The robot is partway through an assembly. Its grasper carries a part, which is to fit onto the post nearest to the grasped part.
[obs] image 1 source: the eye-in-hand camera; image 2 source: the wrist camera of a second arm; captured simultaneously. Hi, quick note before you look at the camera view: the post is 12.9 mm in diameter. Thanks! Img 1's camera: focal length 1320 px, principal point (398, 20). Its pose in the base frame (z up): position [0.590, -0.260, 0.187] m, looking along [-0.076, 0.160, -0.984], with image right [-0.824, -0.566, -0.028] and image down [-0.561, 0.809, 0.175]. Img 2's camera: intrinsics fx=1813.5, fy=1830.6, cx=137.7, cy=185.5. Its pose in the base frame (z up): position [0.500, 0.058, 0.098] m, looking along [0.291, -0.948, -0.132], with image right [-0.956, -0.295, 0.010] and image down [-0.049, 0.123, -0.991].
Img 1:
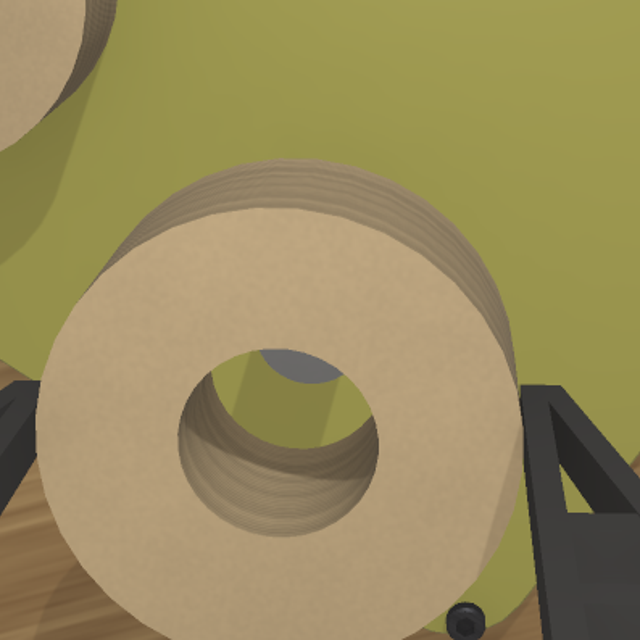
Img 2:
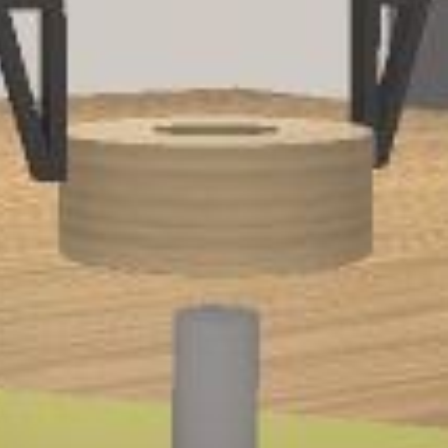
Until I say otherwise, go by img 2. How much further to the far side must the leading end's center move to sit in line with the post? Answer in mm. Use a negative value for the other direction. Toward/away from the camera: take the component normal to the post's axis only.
0.0

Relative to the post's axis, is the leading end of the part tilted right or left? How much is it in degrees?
0.8° right

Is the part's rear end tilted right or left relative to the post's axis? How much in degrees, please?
0.8° left
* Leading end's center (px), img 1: (298, 365)
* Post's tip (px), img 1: (310, 331)
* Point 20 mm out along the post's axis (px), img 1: (292, 412)
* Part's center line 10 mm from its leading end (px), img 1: (287, 407)
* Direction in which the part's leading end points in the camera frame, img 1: [0.04, -0.16, 0.99]
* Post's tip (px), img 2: (216, 313)
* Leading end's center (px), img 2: (215, 250)
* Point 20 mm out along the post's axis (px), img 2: (218, 179)
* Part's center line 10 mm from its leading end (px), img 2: (215, 182)
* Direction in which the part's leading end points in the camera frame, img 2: [0.00, 0.99, 0.12]
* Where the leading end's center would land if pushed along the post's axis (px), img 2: (214, 313)
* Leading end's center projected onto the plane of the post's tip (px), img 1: (307, 330)

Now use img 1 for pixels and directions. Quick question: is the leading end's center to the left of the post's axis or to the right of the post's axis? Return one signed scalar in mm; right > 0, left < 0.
-0.4
